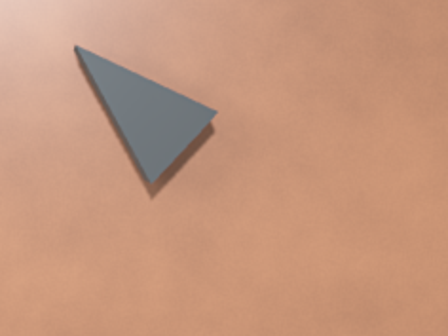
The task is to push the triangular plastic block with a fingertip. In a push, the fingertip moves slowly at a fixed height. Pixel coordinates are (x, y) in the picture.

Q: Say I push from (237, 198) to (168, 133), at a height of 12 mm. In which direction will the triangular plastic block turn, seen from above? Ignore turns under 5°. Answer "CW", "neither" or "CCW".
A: neither
